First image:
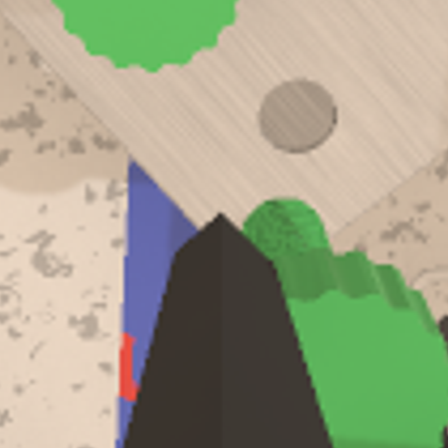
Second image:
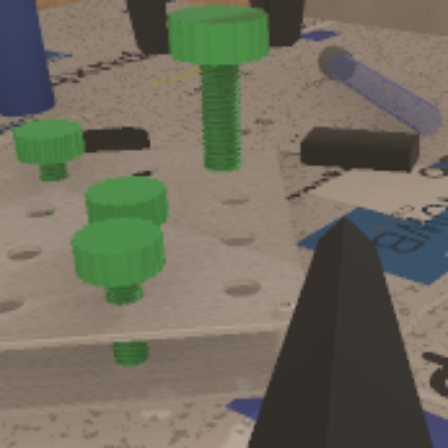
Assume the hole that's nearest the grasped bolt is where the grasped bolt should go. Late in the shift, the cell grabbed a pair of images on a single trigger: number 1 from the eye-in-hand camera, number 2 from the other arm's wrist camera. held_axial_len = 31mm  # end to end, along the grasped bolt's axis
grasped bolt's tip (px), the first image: (281, 234)
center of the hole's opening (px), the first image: (297, 116)
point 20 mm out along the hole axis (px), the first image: (318, 185)
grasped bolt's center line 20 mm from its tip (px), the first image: (312, 336)
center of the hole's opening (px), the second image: (242, 287)
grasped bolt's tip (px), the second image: (222, 166)
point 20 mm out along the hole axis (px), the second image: (237, 204)
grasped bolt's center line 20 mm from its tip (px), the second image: (219, 69)
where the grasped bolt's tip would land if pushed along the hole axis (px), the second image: (231, 296)
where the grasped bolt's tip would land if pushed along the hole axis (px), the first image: (255, 122)
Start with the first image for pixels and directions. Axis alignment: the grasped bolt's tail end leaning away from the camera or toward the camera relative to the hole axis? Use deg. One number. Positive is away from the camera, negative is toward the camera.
1.4
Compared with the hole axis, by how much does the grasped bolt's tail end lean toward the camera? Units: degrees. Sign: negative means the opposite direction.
-1.4
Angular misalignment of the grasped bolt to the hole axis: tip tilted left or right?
left
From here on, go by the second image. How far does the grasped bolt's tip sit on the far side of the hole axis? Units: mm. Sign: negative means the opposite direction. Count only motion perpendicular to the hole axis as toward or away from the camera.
-3.9
